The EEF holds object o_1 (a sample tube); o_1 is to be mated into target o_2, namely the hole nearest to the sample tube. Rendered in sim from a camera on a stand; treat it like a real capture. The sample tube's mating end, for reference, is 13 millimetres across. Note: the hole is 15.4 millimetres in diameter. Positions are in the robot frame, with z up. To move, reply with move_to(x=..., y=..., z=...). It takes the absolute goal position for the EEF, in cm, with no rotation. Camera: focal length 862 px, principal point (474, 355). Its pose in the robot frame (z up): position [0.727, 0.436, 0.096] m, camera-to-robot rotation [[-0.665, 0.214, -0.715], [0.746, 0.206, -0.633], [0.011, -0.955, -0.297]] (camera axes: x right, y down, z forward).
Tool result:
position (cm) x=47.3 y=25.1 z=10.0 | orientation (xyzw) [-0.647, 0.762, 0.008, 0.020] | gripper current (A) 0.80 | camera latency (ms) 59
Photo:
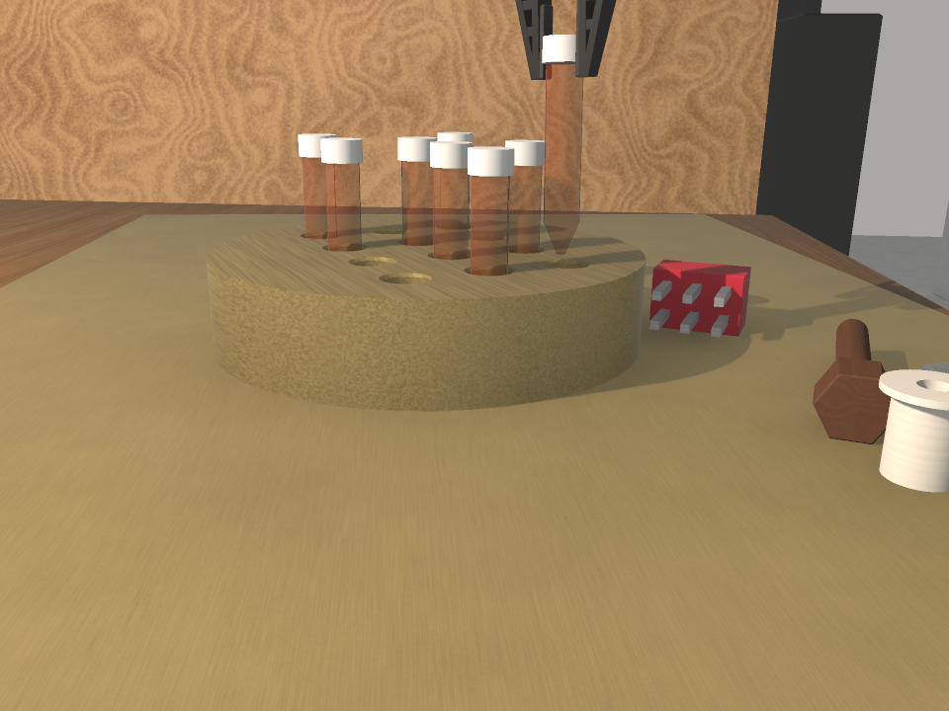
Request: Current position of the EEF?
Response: x=47.3 y=25.1 z=10.0
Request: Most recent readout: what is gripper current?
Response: 0.80 A
